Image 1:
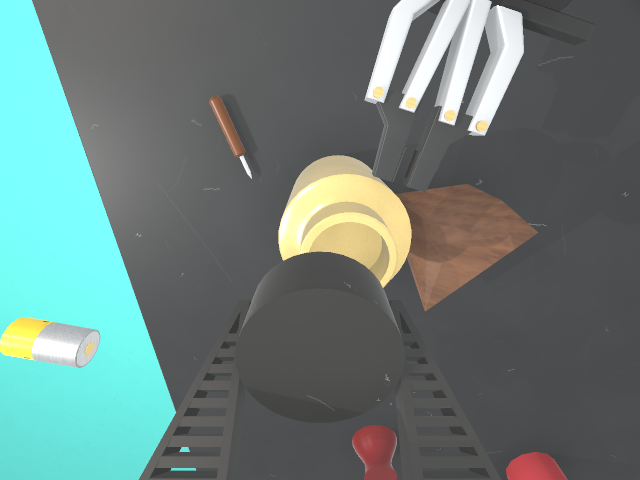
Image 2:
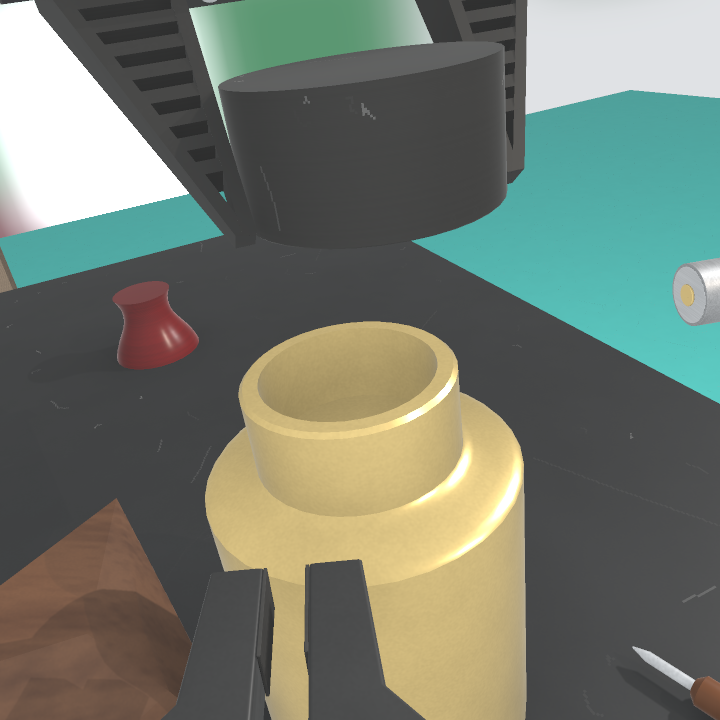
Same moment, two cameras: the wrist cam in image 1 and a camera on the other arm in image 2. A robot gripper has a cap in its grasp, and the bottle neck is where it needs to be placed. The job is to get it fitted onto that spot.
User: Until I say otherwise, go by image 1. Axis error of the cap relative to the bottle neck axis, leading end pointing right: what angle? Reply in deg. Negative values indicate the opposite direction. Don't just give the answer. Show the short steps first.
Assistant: Leading end at (320,313)
20 mm back along its center line: (320,348)
If it were straight, that would be at (320,348)
The difference has a component of 0.0 px right
At about 3.02 px/mm, that's 0.0 / 3.02 = 0.0 mm
Its rear end leans asin(0.0 / 20) = 0° that way
Answer: 0
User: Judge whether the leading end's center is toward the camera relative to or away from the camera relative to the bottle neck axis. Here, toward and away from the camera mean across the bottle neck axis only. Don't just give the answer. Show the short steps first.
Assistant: Image 1: leading end at (320,313), bottle neck at (348,260)
Image 2: leading end at (375,202), bottle neck at (346,369)
Let g be the gap along the axis, d the offset away from image 1's camera, and s the offset to the right in image 1
s ≈ -14.3 mm
In image 1 it looks 18.0 mm out along the axis: 0.43 g + 0.9 d + 0.1 s = 18.0
In image 2 it looks 32.8 mm out along the axis: 0.87 g + 0.47 d - 0.17 s = 32.8
Solving: g = 31.3 mm, d = 6.6 mm
Answer: away
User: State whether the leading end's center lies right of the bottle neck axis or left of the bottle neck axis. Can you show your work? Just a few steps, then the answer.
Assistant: Leading end at (320,313), bottle neck at (348,260)
Gap along the axis ≈ 31.6 mm
Pushed straight on, it lands at (320,275)
Its miss has a component of 29.9 px left
Scale that way ≈ 2.09 px/mm
Offset = 29.9 / 2.09 = 14.3 mm
Answer: left
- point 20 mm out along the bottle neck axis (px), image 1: (352,281)
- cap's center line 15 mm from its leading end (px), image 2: (366,126)
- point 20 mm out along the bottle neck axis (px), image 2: (333,283)
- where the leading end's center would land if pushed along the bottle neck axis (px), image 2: (391,338)
